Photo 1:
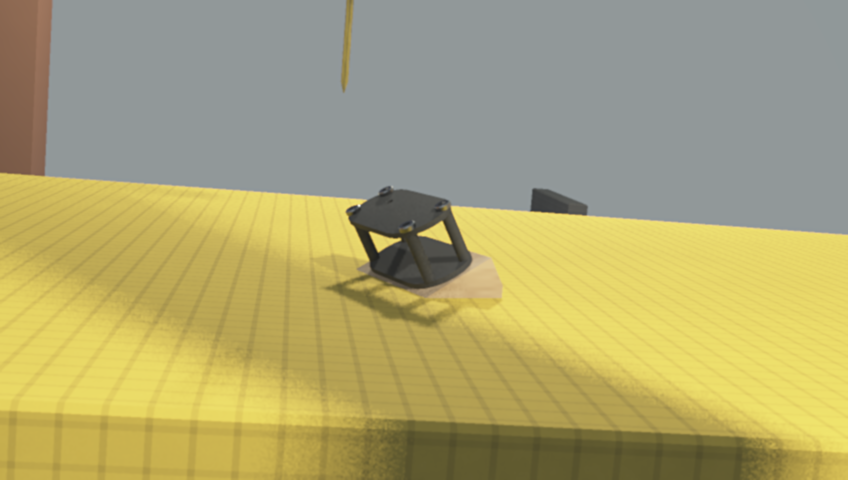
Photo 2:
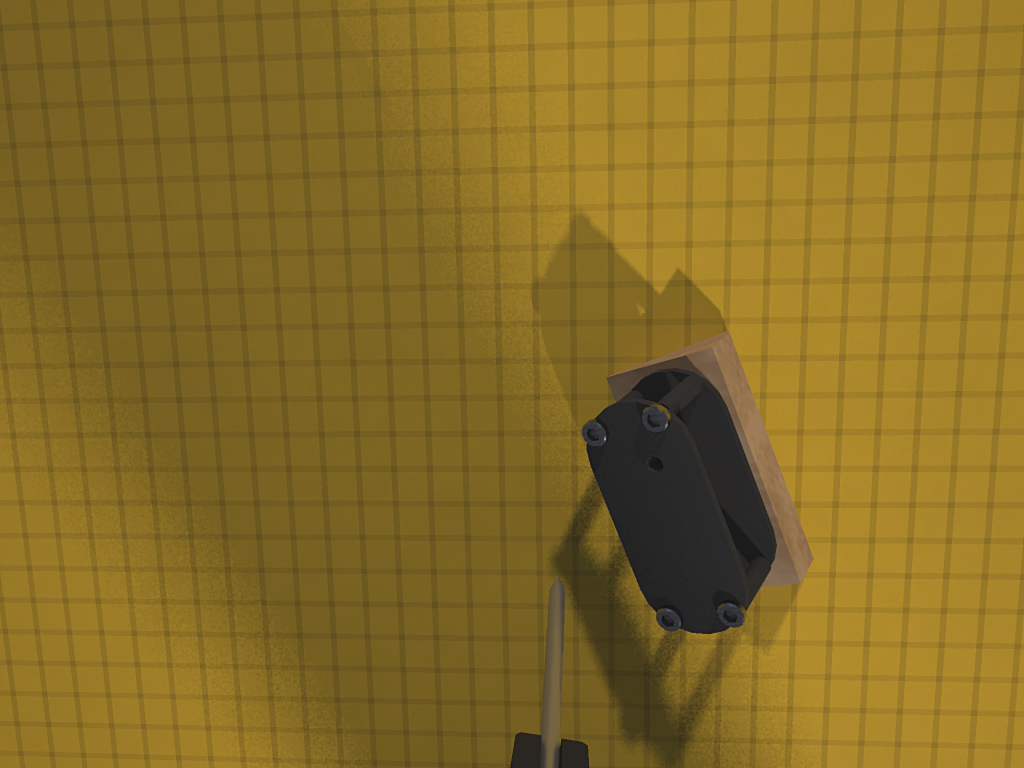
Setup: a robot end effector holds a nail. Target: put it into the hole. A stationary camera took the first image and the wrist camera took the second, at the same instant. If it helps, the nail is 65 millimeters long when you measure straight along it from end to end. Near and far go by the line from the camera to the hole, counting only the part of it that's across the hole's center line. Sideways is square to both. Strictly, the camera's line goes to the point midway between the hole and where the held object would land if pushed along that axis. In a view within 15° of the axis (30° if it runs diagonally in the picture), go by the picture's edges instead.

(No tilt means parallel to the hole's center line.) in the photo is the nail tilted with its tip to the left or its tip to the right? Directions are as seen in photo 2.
left

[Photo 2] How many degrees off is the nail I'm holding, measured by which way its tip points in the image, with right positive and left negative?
-22°

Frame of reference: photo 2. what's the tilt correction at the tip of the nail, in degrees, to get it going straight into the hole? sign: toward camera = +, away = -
+16°

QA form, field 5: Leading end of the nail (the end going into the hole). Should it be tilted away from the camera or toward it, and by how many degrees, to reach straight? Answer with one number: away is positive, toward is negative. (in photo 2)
-16°

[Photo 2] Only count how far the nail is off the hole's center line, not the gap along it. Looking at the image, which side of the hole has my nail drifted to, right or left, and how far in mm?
Right, 2.0 mm

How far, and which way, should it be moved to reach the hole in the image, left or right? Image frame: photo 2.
2.0 mm left

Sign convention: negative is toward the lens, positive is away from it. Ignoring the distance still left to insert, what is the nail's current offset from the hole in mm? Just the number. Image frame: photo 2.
0.7

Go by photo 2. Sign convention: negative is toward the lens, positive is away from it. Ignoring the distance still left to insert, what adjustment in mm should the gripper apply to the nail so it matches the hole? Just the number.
-0.7

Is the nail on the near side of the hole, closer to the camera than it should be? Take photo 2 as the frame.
No
